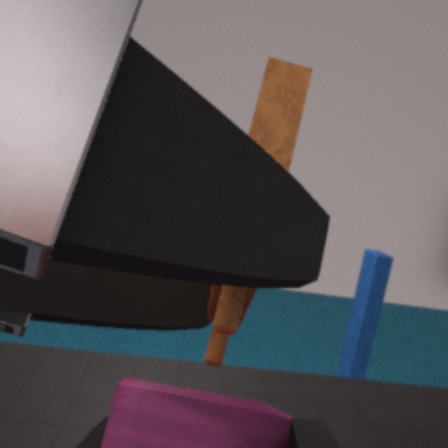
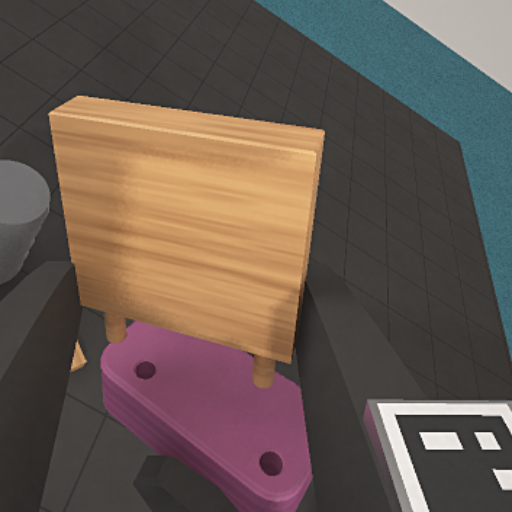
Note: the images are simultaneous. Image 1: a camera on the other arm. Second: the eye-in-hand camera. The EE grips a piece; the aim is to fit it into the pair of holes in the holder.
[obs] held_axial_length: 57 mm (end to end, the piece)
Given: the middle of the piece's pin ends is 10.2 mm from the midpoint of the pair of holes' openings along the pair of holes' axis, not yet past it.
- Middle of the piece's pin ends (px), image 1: (217, 350)
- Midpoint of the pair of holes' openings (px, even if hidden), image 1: (188, 393)
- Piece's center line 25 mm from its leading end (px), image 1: (243, 246)
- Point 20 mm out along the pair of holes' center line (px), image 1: (208, 296)
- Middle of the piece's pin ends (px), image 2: (186, 358)
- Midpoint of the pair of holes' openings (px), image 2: (203, 412)
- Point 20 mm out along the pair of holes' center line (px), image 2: (210, 353)
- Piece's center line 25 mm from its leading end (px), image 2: (184, 269)
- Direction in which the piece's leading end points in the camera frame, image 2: [-0.01, 0.88, 0.47]
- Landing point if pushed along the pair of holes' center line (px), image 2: (184, 386)
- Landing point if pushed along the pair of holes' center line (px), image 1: (207, 398)

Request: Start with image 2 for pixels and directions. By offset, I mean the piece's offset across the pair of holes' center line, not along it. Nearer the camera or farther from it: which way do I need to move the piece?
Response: Nearer the camera.

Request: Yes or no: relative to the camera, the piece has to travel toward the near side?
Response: Yes

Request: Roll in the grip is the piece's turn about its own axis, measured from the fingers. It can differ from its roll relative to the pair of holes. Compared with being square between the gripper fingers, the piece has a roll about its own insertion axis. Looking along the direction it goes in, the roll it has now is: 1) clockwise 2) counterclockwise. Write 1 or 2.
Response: 1

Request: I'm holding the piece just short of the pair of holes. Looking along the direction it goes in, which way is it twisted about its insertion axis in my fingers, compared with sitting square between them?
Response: Clockwise

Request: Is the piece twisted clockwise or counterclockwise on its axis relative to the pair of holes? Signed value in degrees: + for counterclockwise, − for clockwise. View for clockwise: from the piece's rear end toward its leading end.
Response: 16.3

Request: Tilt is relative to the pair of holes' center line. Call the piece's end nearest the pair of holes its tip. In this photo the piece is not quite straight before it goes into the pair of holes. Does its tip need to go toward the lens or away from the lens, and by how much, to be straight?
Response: Away from the lens, 3.7°

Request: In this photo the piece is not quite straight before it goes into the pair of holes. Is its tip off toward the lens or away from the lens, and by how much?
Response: Toward the lens, 3.7°

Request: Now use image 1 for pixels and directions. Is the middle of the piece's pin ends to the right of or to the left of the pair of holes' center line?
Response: Right

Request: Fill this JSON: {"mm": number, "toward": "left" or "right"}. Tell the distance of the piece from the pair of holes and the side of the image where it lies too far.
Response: {"mm": 4.1, "toward": "right"}

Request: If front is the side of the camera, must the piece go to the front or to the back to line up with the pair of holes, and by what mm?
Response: To the front, 6.4 mm.

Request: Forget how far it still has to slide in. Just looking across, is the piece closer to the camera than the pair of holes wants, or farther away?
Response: farther away
